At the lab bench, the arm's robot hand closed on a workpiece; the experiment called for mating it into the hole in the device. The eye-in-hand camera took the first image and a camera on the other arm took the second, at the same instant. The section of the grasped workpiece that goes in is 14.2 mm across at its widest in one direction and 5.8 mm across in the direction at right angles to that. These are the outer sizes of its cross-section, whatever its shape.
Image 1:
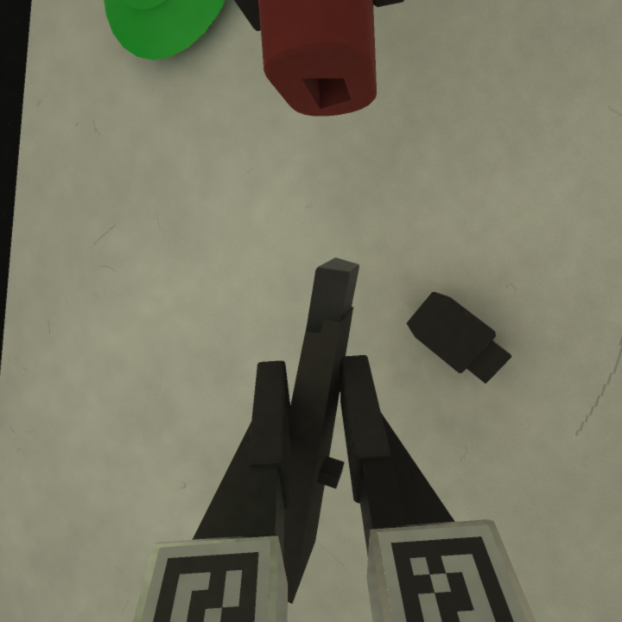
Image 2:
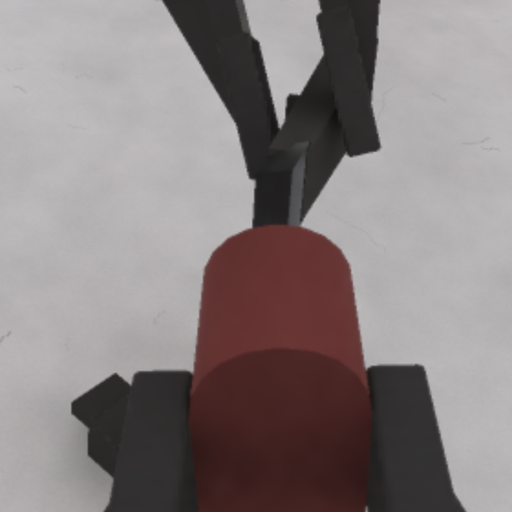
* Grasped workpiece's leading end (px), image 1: (340, 264)
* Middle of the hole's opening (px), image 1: (329, 92)
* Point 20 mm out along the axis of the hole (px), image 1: (335, 205)
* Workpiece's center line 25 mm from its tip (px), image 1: (320, 379)
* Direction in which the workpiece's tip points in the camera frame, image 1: [0.15, -0.94, -0.31]
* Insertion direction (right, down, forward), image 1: [-0.06, -0.99, -0.15]
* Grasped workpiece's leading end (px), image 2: (271, 209)
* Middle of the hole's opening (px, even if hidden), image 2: (275, 342)
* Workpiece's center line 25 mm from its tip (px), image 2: (305, 152)
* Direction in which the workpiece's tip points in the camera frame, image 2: [-0.22, 0.45, -0.87]
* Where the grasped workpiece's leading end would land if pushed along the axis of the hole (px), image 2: (272, 342)
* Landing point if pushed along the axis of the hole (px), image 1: (331, 92)

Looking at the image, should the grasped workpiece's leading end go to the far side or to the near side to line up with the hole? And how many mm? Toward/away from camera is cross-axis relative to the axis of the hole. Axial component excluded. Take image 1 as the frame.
0.1 mm to the far side

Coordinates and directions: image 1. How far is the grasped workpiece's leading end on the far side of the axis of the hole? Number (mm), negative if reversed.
-0.1

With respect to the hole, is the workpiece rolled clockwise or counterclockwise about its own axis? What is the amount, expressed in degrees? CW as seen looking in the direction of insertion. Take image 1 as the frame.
4.4° counterclockwise

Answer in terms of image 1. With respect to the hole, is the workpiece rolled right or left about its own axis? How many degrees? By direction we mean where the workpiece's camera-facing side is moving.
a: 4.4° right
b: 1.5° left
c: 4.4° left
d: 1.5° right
c

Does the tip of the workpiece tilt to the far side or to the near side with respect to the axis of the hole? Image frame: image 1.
Near side

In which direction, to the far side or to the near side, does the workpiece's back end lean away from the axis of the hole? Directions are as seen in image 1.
Far side

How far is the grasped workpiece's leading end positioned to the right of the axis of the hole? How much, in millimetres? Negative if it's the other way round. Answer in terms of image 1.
0.3

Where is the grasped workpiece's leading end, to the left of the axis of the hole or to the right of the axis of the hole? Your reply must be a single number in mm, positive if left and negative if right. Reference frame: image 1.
-0.3
